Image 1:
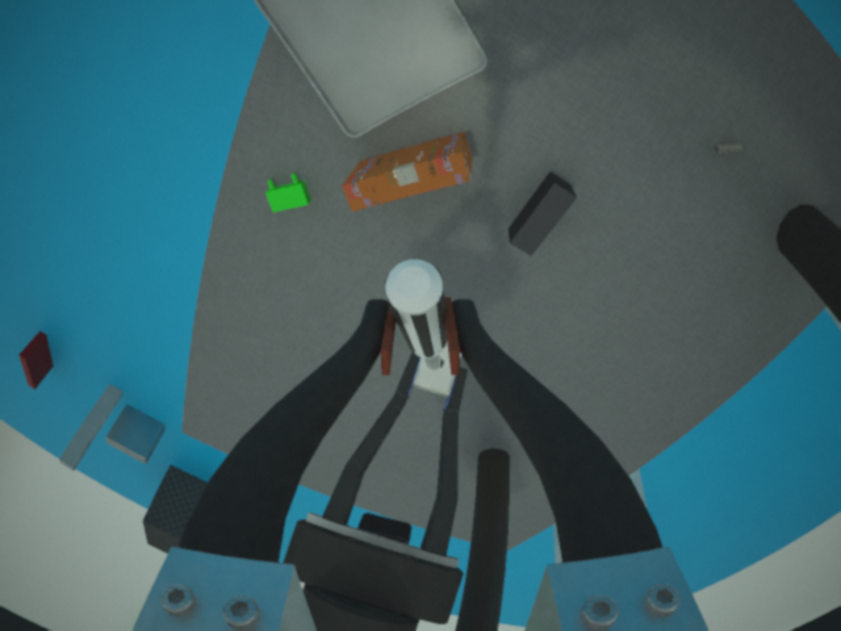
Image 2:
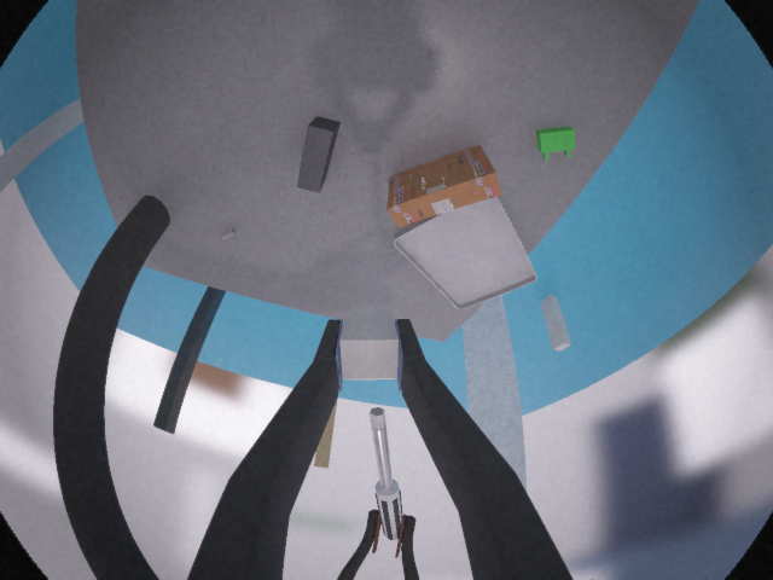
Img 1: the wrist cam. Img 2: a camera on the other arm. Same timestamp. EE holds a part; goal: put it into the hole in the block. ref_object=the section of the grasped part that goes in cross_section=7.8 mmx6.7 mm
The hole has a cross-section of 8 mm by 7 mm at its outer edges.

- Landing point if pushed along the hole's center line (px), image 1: [431, 370]
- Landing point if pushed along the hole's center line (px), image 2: [376, 368]
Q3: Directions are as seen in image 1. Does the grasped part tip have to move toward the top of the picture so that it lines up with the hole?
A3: Yes
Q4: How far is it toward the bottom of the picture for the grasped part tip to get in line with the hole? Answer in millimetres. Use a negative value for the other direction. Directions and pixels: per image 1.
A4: -5
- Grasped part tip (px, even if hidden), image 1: [433, 364]
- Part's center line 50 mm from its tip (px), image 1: [429, 347]
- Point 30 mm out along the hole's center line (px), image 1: [441, 354]
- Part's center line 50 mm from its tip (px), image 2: [385, 472]
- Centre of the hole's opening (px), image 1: [438, 362]
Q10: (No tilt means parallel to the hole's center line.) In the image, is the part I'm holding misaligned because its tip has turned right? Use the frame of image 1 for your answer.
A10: Yes
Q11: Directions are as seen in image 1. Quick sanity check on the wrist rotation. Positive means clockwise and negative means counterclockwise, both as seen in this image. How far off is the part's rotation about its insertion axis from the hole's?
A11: -17°
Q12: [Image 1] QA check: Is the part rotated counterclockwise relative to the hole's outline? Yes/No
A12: Yes
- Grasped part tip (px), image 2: [376, 410]
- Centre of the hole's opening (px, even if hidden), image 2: [371, 362]
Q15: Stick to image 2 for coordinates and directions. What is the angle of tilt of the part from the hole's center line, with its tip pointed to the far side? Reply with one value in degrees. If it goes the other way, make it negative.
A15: 1
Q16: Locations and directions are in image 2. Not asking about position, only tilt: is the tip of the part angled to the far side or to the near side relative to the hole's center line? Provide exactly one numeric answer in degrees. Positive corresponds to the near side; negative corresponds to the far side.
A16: -1
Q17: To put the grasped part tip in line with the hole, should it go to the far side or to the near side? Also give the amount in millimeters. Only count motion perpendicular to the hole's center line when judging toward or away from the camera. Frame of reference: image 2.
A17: Far side, 6 mm
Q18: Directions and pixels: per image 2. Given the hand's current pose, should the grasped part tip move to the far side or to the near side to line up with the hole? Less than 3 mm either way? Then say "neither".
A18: Far side
